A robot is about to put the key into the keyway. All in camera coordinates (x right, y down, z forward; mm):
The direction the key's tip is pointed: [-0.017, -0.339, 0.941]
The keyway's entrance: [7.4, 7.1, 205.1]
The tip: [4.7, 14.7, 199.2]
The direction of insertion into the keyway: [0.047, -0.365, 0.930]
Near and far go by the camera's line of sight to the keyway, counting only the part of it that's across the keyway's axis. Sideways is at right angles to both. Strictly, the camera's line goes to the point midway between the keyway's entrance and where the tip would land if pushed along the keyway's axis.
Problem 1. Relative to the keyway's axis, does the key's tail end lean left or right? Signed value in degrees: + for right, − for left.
3.7

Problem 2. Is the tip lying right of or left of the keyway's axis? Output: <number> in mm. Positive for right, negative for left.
-2.1

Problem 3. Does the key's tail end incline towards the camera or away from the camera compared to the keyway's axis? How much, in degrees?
Towards, 1.7 degrees

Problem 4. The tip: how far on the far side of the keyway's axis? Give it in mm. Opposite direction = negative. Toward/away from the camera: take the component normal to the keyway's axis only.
5.0
